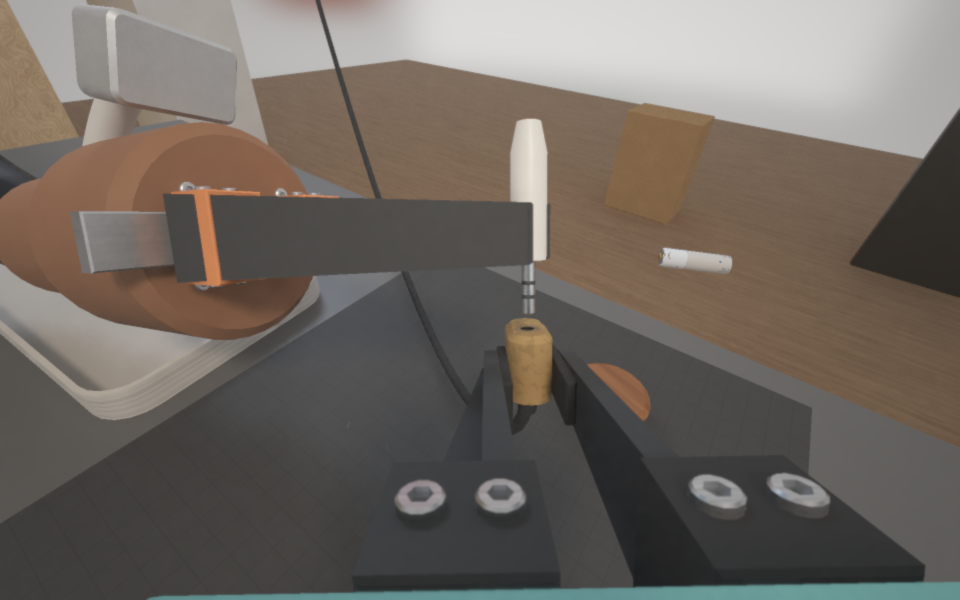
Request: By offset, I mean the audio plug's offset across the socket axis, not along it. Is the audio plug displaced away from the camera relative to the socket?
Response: No
